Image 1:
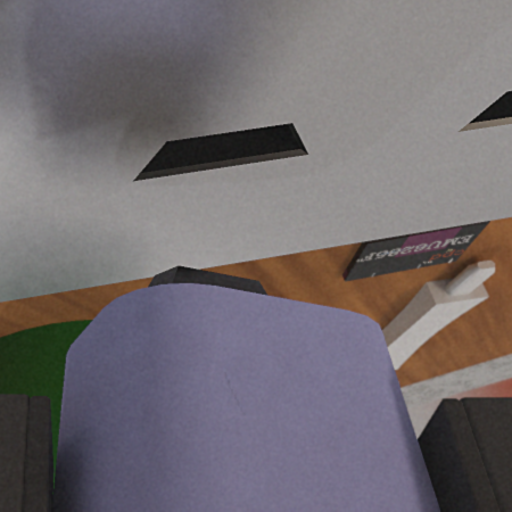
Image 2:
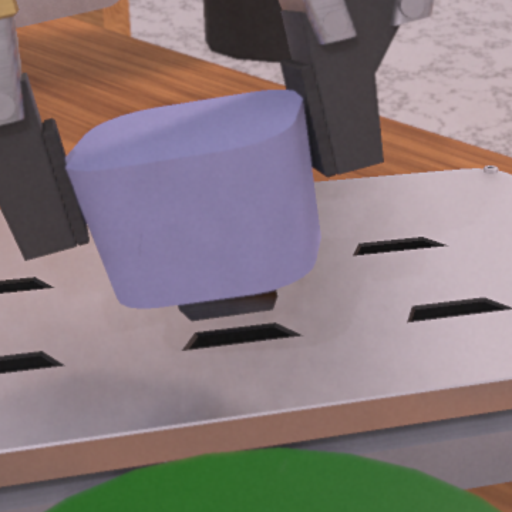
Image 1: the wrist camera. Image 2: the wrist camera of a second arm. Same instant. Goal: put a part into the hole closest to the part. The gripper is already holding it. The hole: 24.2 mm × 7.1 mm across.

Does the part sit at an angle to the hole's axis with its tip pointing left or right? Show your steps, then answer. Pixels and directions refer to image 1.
Tip at (213, 279)
30 mm back along its center line: (236, 503)
If it were straight, that would be at (281, 499)
The difference has a component of 43.2 px left
At about 8.23 px/mm, that's 43.2 / 8.23 = 5.2 mm
Its rear end leans asin(5.2 / 30) = 10° that way, so its tip points right
Answer: Right

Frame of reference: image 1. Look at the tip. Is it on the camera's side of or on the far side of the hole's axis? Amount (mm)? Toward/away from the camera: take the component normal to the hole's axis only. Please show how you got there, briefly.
Image 1: tip at (213, 279), hole at (225, 150)
Image 2: tip at (233, 311), hole at (239, 335)
Let g be the gap along the axis, d the offset away from image 1's camera, and s the offset to the right in image 1
s ≈ -7.5 mm
In image 1 it looks 16.9 mm out along the axis: 0.84 g + 0.54 d + 0.02 s = 16.9
In image 2 it looks 4.8 mm out along the axis: 0.91 g - 0.37 d + 0.19 s = 4.8
Solving: g = 12.1 mm, d = 12.8 mm
Answer: Far side, 12.8 mm

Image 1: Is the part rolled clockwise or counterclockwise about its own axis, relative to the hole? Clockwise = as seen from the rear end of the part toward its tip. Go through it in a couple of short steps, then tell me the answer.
Across its tip, its midline runs from (161, 269) to (262, 288)
Matched to the hole, that would run from (156, 278) to (269, 279)
So it's rolled about 20° clockwise
Answer: Clockwise

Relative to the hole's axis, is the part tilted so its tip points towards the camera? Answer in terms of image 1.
No

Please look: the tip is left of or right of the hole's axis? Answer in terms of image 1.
Left

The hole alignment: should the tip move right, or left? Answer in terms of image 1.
Right
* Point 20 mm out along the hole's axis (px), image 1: (271, 277)
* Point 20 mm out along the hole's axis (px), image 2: (235, 248)
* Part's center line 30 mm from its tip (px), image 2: (197, 170)
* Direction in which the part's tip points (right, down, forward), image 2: [0.17, 0.89, 0.43]
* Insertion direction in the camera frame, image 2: [-0.01, 0.92, 0.39]
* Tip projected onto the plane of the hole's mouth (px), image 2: (236, 365)
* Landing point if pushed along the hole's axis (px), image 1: (191, 208)

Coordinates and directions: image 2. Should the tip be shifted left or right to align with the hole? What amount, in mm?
Right, 1.0 mm

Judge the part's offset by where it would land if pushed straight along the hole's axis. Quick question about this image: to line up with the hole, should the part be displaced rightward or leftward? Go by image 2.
It should be displaced rightward.
